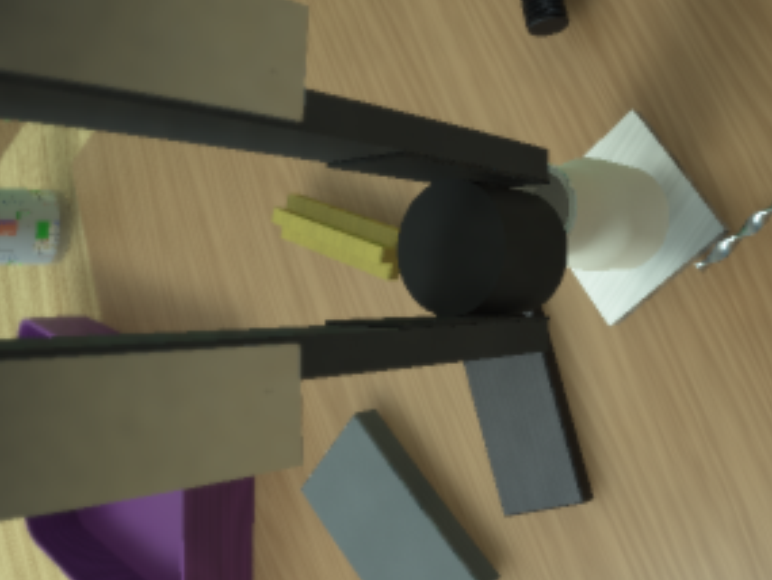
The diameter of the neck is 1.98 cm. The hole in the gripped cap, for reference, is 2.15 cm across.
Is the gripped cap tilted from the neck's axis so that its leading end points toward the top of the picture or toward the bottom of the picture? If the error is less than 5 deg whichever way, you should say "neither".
neither
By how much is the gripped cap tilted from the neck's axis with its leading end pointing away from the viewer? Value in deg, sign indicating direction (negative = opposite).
0
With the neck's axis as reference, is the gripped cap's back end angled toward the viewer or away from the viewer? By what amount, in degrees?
0 deg
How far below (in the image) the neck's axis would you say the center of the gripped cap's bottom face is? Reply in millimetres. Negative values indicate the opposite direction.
9
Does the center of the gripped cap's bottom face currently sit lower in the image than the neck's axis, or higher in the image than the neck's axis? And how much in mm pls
Lower, 9 mm
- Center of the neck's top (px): (535, 208)
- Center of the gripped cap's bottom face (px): (515, 252)
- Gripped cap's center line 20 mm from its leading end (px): (453, 247)
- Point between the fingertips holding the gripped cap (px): (511, 250)
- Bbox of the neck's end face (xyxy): [497, 161, 576, 255]
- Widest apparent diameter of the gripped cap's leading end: 124 px
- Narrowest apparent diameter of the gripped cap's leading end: 102 px
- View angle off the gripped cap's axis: 34 deg
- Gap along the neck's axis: 8 mm
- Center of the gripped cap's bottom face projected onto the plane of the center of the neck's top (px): (536, 252)
